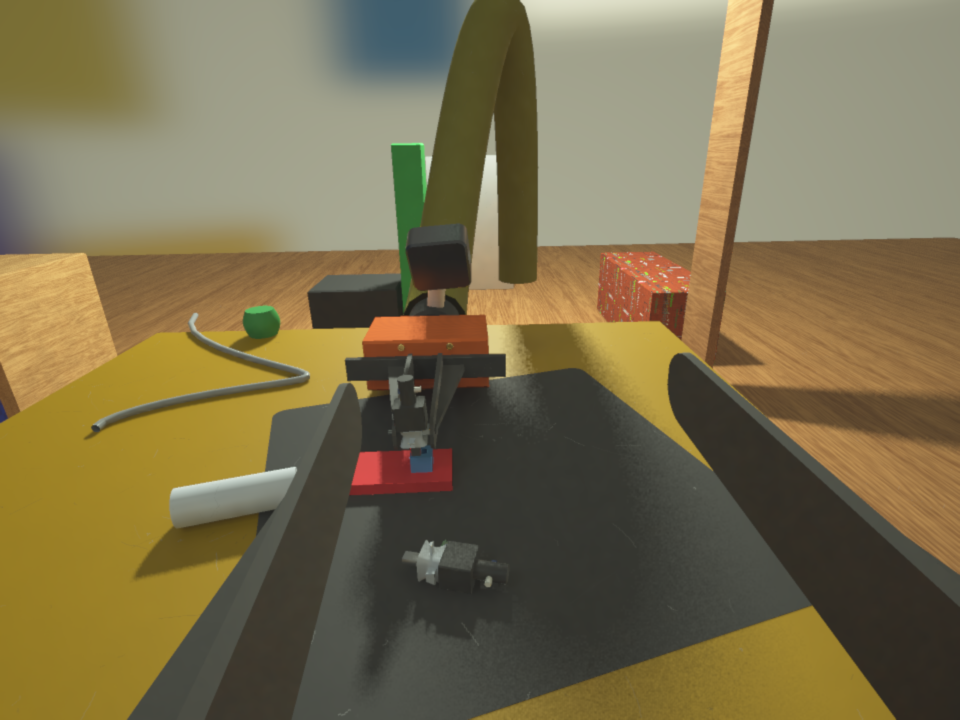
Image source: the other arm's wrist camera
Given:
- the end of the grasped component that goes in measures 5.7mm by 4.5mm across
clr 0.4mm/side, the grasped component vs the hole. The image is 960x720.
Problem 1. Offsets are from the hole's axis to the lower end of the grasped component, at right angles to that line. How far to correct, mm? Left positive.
-2.7 mm
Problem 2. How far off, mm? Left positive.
2.7 mm
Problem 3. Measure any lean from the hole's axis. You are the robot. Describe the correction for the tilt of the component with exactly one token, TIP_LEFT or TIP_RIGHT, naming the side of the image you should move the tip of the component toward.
TIP_LEFT
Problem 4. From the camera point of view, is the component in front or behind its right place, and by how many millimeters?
In front, 7.1 mm
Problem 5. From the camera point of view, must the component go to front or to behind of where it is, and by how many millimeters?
To behind, 7.1 mm
